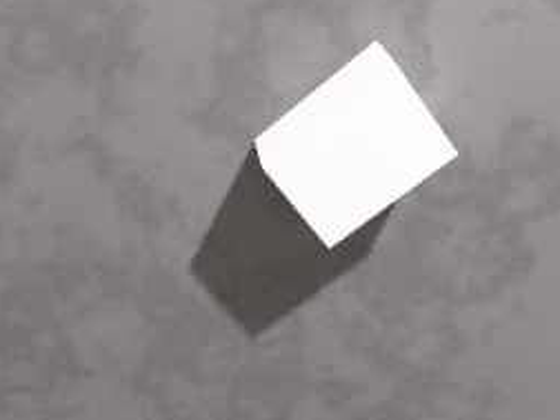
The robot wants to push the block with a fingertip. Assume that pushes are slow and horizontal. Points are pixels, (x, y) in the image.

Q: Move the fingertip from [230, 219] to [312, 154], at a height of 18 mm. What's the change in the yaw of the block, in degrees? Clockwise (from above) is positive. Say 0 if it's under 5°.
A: 16
